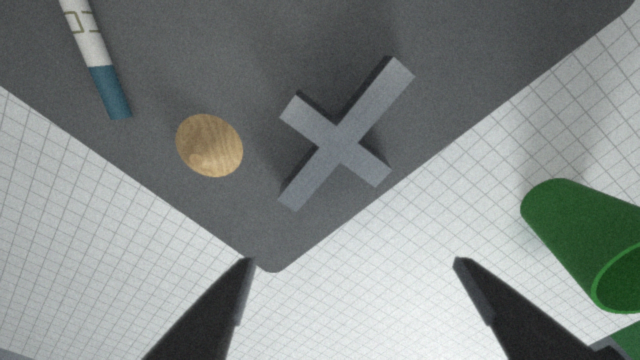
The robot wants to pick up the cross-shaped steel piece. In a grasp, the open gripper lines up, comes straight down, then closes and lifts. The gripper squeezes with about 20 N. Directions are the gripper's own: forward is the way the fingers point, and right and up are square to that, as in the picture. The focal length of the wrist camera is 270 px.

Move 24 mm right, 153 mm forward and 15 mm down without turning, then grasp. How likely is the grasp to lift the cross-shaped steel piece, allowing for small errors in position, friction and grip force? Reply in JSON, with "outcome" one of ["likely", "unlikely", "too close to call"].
{"outcome": "unlikely"}
